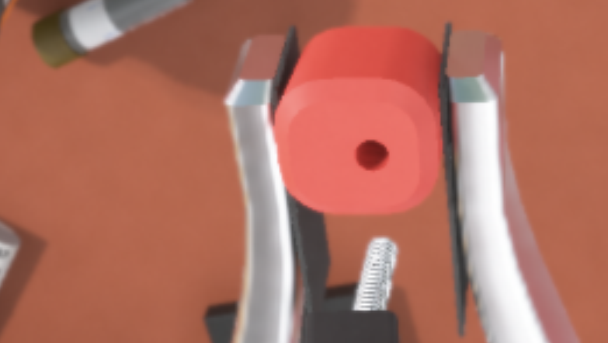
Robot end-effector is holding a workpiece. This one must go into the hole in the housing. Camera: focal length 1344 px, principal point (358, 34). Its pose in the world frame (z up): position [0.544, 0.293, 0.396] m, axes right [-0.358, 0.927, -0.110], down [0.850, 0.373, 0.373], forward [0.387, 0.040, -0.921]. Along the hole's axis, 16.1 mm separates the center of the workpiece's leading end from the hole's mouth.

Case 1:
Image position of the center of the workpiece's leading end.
(382, 249)

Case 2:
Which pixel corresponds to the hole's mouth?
(371, 155)

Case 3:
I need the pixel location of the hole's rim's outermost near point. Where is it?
(375, 140)

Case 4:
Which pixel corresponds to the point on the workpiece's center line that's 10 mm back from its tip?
(369, 308)

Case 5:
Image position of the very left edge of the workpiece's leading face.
(368, 245)

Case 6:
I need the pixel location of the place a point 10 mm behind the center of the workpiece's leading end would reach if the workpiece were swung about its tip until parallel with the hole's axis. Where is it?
(370, 305)

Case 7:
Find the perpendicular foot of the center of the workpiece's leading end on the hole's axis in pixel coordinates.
(351, 229)

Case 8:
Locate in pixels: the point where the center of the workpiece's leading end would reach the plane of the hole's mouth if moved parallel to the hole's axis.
(400, 173)

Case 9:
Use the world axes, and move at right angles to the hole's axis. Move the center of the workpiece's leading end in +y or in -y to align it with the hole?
-y

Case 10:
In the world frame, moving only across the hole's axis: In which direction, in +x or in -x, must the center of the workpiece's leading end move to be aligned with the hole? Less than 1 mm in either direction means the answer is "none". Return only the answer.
none

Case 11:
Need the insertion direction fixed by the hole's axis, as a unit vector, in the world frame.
[-0.01, 0.02, -1.00]

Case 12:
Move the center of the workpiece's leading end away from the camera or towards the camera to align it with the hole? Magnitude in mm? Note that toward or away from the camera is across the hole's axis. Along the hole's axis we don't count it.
towards, 1 mm

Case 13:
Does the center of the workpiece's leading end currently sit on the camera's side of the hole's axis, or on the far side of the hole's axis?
far side

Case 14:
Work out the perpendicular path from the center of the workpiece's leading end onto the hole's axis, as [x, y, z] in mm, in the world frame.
[-0.7, -3.6, -0.1]

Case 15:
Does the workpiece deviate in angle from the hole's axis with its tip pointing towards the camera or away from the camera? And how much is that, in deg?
towards, 2.1°

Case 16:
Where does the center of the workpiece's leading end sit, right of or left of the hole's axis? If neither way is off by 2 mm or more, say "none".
right
